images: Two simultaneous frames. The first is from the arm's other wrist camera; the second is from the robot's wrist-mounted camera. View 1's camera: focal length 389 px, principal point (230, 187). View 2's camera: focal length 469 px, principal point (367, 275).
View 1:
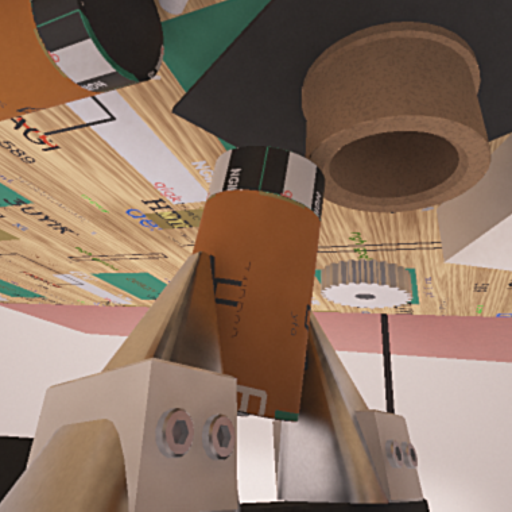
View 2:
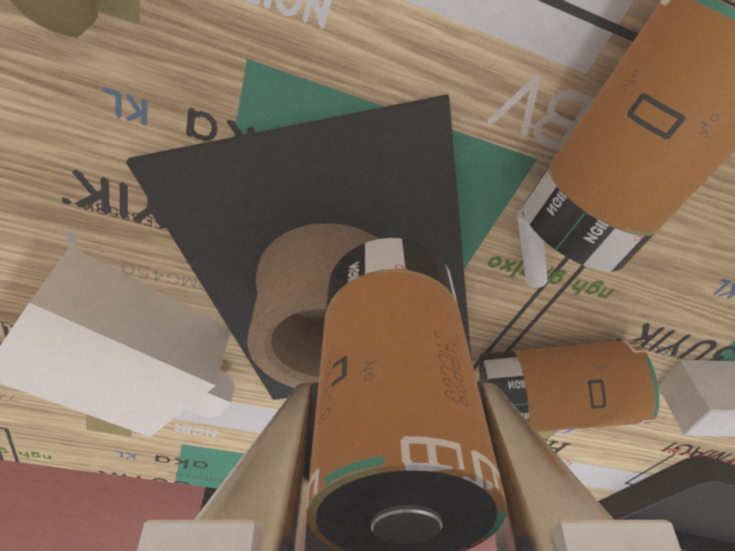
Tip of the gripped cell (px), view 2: (389, 289)

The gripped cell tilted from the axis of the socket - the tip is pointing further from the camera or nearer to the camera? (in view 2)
Further

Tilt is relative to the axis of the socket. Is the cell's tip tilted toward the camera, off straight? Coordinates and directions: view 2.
No.
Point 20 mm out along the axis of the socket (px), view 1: (397, 238)
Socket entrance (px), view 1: (391, 173)

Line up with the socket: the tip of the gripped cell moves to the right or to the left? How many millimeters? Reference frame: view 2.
Left, 18 mm

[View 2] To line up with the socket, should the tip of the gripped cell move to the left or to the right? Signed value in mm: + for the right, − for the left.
-18

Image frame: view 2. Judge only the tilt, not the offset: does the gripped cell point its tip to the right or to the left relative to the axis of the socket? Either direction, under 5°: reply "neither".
neither
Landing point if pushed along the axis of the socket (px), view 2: (389, 284)
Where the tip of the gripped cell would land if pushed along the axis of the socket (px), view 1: (269, 171)

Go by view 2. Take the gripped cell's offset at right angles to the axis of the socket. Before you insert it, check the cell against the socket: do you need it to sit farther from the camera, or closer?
Farther

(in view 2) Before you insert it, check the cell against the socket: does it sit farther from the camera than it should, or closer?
Closer
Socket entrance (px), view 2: (325, 350)
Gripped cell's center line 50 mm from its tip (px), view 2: (401, 459)
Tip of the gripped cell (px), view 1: (269, 176)
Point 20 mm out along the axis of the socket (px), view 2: (321, 407)
